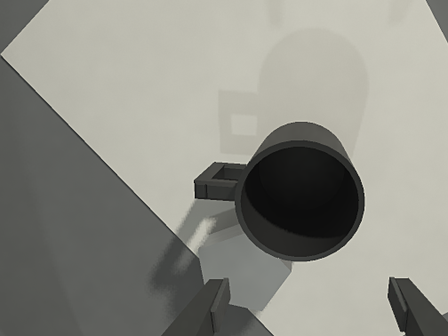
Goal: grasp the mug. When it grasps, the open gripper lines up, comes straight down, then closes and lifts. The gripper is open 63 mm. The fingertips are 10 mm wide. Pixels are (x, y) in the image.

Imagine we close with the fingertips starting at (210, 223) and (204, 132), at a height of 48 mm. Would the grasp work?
Yes.
